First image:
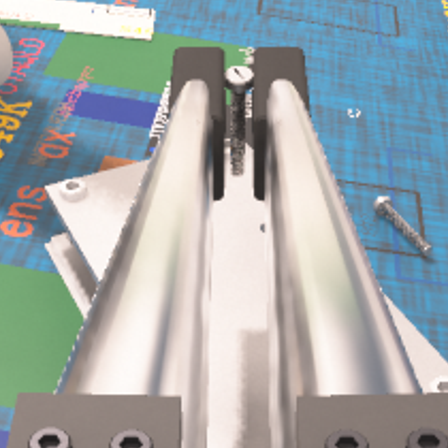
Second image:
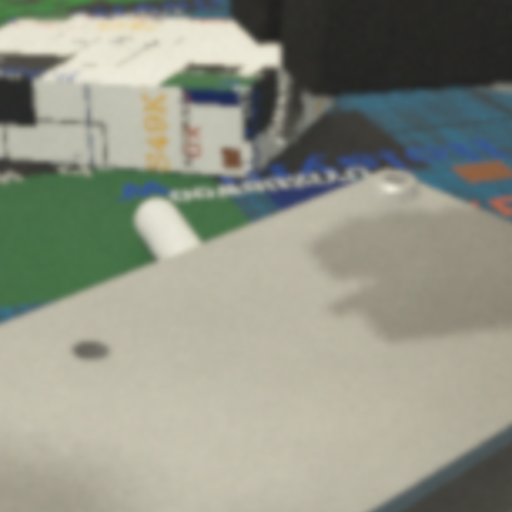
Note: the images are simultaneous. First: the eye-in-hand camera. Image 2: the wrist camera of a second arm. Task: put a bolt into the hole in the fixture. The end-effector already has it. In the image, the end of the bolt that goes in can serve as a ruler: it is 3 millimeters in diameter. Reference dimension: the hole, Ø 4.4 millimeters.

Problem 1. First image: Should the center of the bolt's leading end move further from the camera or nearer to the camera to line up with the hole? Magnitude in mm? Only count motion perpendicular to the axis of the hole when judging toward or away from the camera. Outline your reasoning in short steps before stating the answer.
The first image: tip at (237, 172), hole at (269, 228)
The second image: tip at (283, 140), hole at (90, 350)
Let g be the gap along the axis, d the offset away from the first image's camera, and s the offset to the right in the first image
s ≈ -7.0 mm
In the first image it looks 11.0 mm out along the axis: 0.8 g + 0.6 d + 0.01 s = 11.0
In the second image it looks 19.7 mm across the axis (right is positive): -0.96 d - 0.28 s = 19.7
Solving: g = 27.7 mm, d = -18.5 mm
=> further, 18.5 mm
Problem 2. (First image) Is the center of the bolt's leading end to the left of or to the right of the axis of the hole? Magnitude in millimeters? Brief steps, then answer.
Tip at (237, 172), hole at (269, 228)
Gap along the axis ≈ 27.8 mm
Pushed straight in, it lands at (237, 279)
Its miss has a component of 31.6 px to the left
Scale that way ≈ 4.53 px/mm
Offset = 31.6 / 4.53 = 7.0 mm
=> left, 7.0 mm
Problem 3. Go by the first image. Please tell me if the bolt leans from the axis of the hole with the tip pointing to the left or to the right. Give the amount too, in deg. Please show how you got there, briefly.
Tip at (237, 172)
20 mm back along its center line: (238, 92)
If it were straight, that would be at (237, 85)
The difference has a component of 1.9 px to the right
At about 5.29 px/mm, that's 1.9 / 5.29 = 0.4 mm
Its tail end leans asin(0.4 / 20) = 1° that way, so its tip points to the left
=> left, 1°
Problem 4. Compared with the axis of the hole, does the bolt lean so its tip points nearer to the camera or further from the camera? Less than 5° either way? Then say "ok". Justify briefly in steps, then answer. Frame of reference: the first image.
If it were straight, the bolt would be seen about 56° from end-on
It's seen about 49° from end-on
Its tail end leans 56 - 49 = 7° nearer to the camera, so its tip points further from the camera
=> further
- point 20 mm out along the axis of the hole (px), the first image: (270, 154)
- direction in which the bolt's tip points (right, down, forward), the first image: [-0.02, 0.79, 0.61]
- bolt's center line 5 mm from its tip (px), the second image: (292, 96)
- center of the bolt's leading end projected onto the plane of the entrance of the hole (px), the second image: (262, 363)
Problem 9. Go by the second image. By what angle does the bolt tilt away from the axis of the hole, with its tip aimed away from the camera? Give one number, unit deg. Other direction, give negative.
-3
